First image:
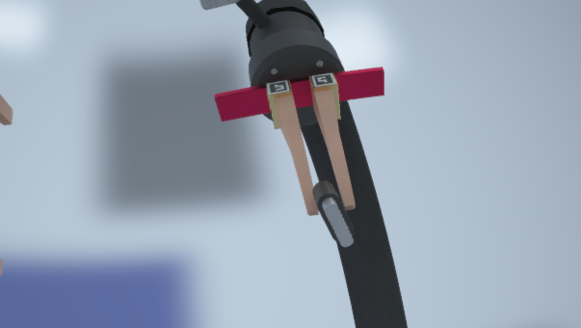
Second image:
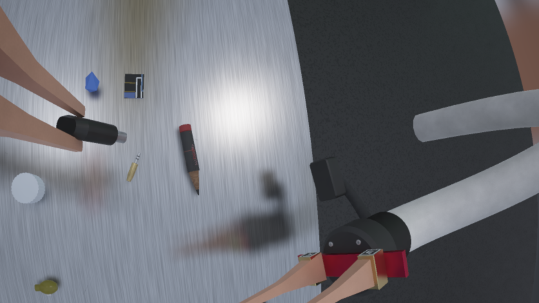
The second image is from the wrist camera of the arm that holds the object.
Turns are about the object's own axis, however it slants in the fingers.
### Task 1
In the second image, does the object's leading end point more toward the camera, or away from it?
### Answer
Away

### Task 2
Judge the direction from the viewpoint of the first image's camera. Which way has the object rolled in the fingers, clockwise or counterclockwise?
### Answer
Counterclockwise
